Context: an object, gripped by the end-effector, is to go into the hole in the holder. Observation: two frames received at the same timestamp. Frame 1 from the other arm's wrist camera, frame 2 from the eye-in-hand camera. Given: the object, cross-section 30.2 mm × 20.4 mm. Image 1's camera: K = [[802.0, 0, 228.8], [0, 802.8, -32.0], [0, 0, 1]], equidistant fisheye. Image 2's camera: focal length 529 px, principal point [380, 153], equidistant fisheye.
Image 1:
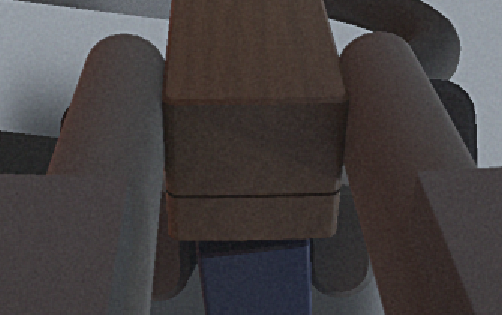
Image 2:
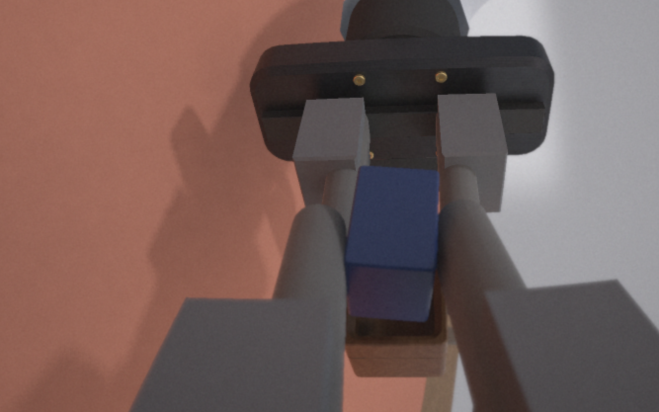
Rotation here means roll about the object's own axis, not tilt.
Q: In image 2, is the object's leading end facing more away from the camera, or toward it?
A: away
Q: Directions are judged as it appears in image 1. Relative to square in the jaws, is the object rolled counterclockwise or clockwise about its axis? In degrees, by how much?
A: counterclockwise, 8°
